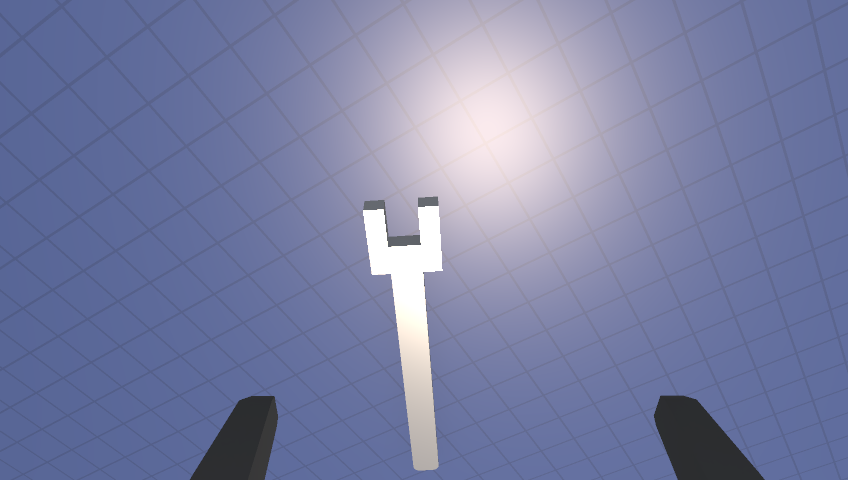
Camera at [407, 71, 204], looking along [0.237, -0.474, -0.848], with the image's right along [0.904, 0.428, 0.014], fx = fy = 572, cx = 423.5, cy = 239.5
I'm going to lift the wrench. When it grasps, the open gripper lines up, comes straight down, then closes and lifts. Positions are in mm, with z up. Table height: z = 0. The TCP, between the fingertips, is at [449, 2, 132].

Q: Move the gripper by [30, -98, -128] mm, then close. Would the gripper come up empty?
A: No

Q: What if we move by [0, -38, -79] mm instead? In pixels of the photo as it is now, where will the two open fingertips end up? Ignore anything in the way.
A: [290, 293] and [500, 294]

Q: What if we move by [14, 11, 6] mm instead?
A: [366, 416] and [773, 415]

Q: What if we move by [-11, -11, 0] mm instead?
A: [202, 428] and [574, 427]

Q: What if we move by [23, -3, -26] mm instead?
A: [390, 355] and [686, 355]

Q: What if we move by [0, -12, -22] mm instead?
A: [280, 363] and [588, 363]

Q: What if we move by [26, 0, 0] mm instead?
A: [407, 445] and [765, 444]

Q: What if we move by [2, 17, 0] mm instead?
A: [319, 345] and [729, 345]
